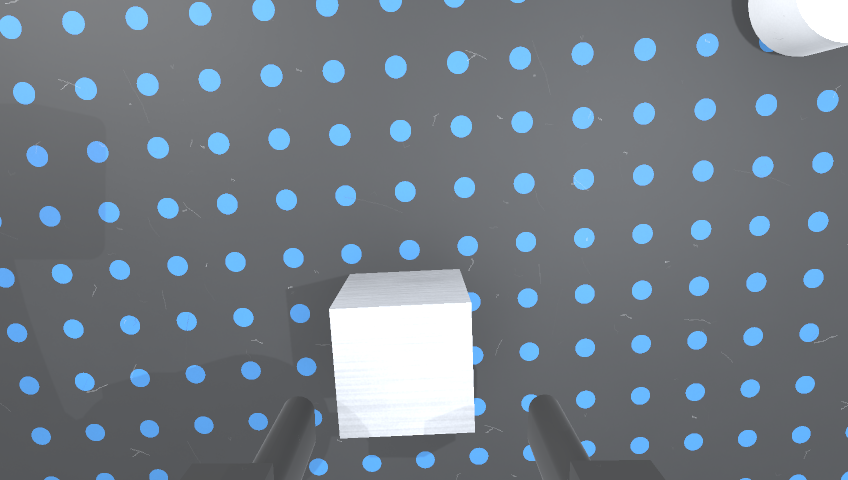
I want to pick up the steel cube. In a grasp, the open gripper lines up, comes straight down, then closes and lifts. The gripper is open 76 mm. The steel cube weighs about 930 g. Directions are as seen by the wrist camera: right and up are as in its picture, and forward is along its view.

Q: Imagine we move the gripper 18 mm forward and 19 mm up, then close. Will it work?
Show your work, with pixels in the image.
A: Open fingertips: (327, 356) and (518, 355)
Their height above the table: 29 mm
Way in: clear.
The fingers overlap it by 20 mm from their tips.
Width at the pads: 48 mm
Once gripped, the pads press on it head-on.
Weight: about 930 g
Center of mass: (406, 344), 3 mm horizontally from the middle of where it's gripped
The pads can hold that.
Answer: Yes.
